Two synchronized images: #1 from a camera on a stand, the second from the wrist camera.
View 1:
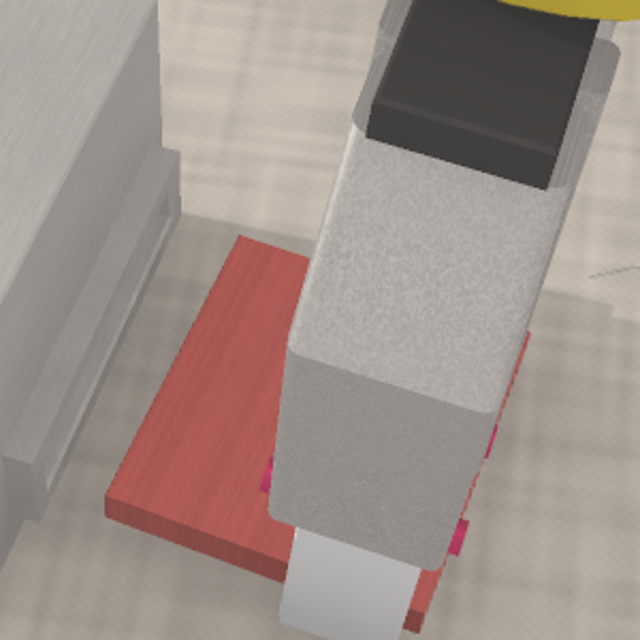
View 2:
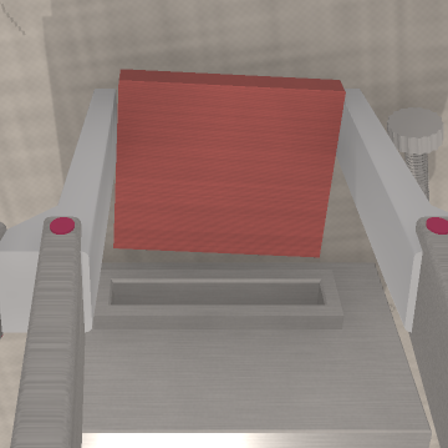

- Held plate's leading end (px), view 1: [174, 369]
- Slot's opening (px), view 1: [112, 329]
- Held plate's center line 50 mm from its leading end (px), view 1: [462, 471]
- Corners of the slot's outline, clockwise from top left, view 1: [171, 186], [172, 217], [48, 486], [44, 457]
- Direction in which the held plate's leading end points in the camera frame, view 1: [-0.92, -0.32, 0.21]
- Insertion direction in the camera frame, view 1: [-0.94, -0.25, 0.22]
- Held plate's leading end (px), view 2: [216, 245]
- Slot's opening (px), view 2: [217, 291]
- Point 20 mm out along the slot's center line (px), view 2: [218, 236]
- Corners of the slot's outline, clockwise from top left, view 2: [113, 280], [319, 280], [324, 303], [110, 303]
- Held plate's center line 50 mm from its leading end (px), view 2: [230, 88]
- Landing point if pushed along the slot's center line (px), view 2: [215, 273]
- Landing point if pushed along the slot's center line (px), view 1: [114, 353]

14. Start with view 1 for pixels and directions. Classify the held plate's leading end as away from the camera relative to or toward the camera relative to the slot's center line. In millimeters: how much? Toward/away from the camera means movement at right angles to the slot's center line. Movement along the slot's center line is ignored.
Away, 5.6 mm

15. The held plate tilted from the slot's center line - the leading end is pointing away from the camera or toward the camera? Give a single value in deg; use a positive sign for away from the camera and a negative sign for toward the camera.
-0.5

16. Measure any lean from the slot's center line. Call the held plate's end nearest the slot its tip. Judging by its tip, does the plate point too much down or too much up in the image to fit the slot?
up

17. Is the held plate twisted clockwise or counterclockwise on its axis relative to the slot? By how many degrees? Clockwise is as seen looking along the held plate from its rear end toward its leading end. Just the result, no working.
0.0°

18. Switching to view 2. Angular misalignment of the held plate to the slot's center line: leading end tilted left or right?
Left

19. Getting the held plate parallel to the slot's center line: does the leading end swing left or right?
Right

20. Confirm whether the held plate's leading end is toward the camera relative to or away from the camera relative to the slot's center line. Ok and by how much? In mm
Away, 6.7 mm

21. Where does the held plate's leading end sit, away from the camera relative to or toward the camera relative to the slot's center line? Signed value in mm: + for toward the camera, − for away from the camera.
-6.7
